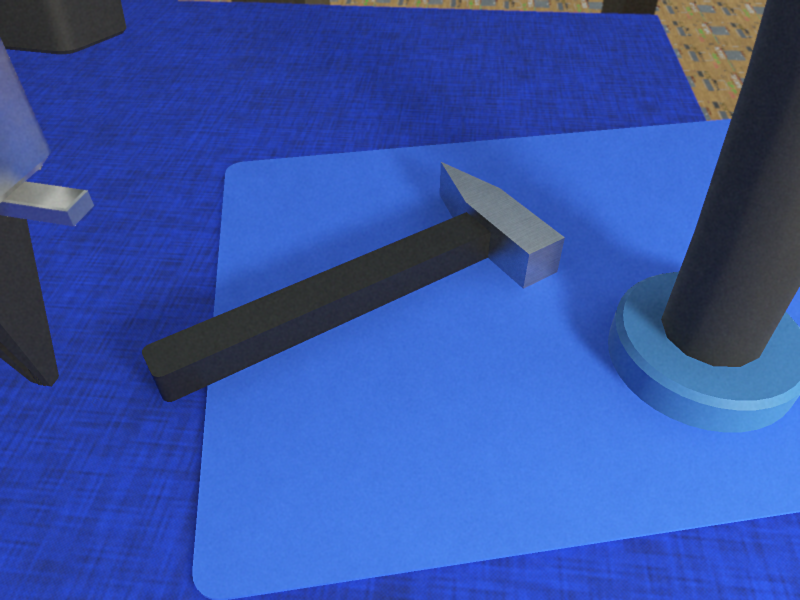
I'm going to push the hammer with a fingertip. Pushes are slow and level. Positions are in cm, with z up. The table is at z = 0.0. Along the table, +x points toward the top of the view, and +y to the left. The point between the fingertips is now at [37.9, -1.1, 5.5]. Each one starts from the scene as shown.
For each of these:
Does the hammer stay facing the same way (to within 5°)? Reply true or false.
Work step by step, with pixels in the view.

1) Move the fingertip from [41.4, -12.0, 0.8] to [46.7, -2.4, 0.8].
Center of mass: [480, 233]
Path: [344, 381] to [169, 303]
Looking along the push, its line passes 12.8 cm left of the center of mass.
Pushing on the left turns it clockwise.
Answer: false

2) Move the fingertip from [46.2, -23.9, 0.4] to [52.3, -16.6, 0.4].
Center of mass: [480, 233]
Path: [575, 313] to [432, 240]
Looking along the push, its line passes 1.5 cm left of the center of mass.
Pushing on the left turns it clockwise.
Answer: false
